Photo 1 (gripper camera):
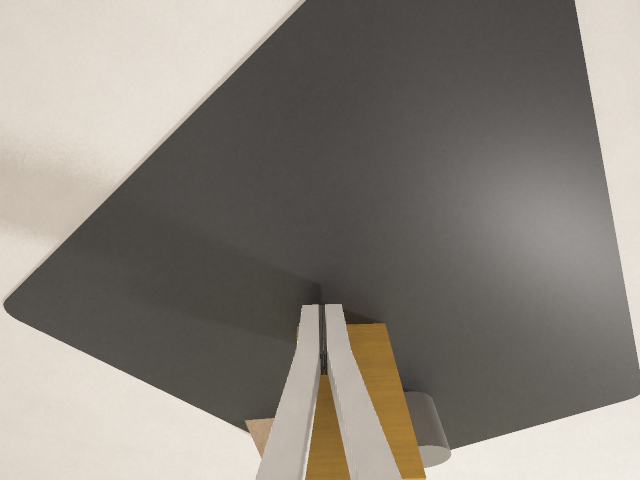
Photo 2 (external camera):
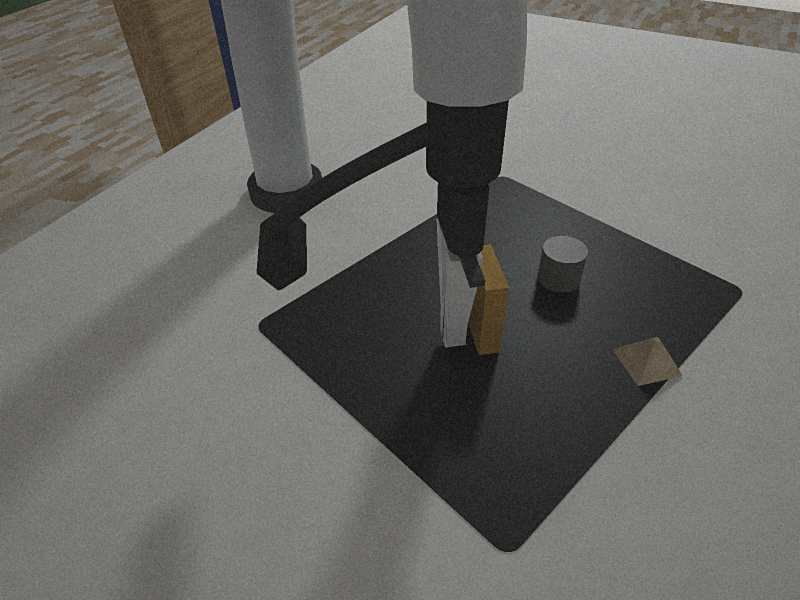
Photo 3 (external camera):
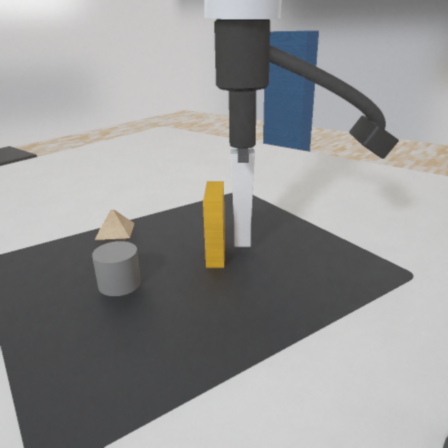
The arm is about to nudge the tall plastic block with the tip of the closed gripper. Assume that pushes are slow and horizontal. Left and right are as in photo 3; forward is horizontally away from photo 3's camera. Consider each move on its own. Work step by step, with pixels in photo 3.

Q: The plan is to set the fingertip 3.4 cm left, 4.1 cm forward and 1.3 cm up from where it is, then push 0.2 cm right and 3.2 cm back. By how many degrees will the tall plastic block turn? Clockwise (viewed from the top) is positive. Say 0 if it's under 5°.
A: Center of mass: [215, 223]
Path: [213, 216] to [214, 228]
The line of the push goes through the center of mass.
That leaves almost no lever to turn it.
Answer: 0

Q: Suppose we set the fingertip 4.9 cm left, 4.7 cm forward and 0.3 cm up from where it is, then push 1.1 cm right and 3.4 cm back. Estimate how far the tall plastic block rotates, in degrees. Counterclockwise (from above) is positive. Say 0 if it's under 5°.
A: Center of mass: [215, 223]
Path: [201, 222] to [209, 234]
The line of the push goes through the center of mass.
That leaves almost no lever to turn it.
Answer: 0

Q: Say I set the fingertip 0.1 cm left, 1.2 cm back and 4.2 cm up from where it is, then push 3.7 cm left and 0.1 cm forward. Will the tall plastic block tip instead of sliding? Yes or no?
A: Center of mass: [215, 223]
Path: [241, 213] to [207, 213]
The push is 5.2 cm up, and the edge of the base is 1.0 cm past the center of mass.
Tipping takes table friction over about 0.2, and most tables have more.
Answer: Yes
